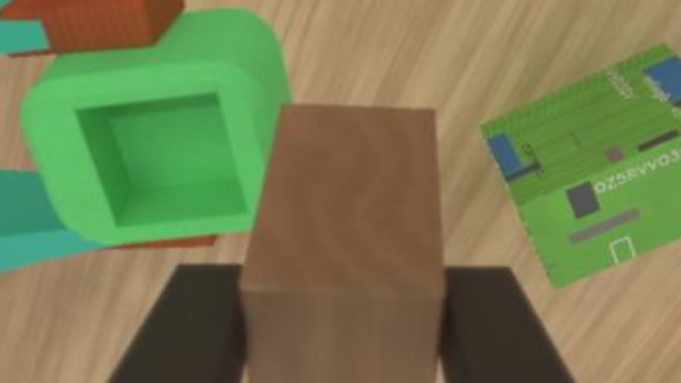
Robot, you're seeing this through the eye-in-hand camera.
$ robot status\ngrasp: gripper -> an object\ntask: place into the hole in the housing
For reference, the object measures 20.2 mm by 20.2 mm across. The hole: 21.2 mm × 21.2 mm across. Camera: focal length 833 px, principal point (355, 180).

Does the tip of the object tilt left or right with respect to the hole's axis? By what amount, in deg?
1° right
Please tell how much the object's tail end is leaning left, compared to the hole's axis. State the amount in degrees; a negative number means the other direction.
+1
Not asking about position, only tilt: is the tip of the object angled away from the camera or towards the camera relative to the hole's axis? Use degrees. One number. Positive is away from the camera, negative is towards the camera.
-4
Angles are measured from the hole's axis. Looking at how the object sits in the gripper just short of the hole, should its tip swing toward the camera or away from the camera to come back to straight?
Its tip should swing 4° away from the camera.
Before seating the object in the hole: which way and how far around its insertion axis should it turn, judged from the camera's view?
counterclockwise 9°
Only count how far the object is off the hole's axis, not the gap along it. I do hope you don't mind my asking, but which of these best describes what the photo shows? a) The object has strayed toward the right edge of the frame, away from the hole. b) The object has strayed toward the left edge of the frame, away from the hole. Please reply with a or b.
a
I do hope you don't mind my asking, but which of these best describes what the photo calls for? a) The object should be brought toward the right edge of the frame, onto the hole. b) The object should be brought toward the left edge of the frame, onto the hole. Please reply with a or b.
b
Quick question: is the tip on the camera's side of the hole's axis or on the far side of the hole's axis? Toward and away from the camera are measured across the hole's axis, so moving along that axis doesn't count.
camera's side
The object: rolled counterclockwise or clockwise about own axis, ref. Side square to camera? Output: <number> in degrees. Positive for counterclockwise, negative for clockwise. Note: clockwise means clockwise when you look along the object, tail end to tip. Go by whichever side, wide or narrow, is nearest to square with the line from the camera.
+3
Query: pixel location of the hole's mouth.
(164, 163)
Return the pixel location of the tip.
(357, 166)
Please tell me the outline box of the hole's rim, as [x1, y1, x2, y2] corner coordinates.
[73, 91, 248, 228]
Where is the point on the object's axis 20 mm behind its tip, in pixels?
(349, 263)
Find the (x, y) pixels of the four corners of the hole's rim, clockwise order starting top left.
(73, 109), (217, 91), (248, 213), (116, 228)
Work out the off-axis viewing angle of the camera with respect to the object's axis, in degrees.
35
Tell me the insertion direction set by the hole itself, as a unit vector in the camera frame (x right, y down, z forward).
[0.02, -0.54, 0.84]
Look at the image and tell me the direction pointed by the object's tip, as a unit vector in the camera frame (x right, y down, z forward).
[0.05, -0.59, 0.81]
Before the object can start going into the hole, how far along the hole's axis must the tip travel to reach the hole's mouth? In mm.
7.5 mm
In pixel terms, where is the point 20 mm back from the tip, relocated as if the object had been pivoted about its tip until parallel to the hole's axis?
(354, 256)
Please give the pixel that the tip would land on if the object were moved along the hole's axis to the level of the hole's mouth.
(357, 139)
